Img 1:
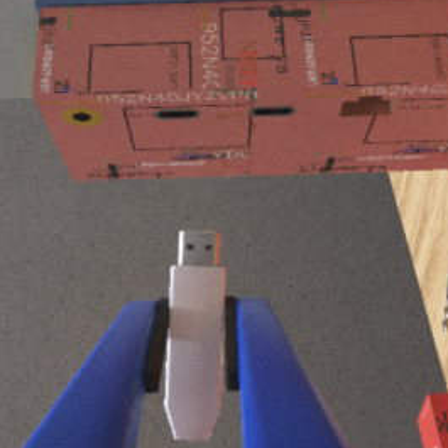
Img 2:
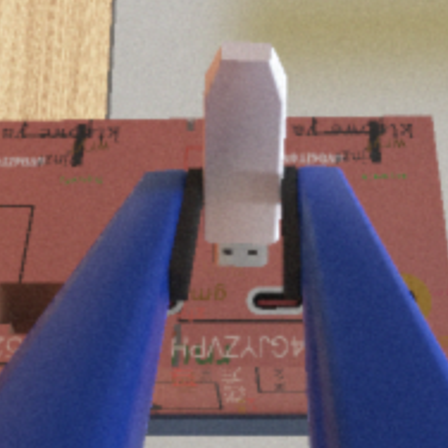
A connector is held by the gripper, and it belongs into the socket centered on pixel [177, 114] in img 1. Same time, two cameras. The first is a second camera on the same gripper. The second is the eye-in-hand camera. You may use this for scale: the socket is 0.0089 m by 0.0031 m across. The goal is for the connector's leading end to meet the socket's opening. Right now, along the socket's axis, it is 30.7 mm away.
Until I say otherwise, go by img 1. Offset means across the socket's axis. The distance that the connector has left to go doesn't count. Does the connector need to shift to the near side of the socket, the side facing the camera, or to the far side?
far
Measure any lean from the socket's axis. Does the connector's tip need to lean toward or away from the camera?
It needs to lean away from the camera.
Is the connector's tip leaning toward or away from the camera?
It's leaning toward the camera.
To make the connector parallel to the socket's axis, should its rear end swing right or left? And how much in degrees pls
Right, 3.1°
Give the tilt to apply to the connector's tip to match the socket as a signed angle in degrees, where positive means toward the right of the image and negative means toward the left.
-3.1°
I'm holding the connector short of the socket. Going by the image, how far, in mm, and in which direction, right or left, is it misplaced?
4.7 mm, right
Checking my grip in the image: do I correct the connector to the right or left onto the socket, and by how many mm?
Left, 4.7 mm
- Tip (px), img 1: [200, 231]
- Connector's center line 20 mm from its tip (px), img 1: [196, 333]
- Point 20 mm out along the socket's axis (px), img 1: [177, 195]
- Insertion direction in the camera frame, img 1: [-0.02, -0.89, 0.45]
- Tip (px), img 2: [239, 260]
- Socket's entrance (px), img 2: [277, 300]
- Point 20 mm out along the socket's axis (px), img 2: [274, 248]
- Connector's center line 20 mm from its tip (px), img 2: [242, 162]
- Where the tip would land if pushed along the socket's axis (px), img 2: [248, 340]
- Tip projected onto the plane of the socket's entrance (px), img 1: [197, 98]
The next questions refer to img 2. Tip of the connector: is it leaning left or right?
Left.
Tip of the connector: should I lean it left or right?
Right.
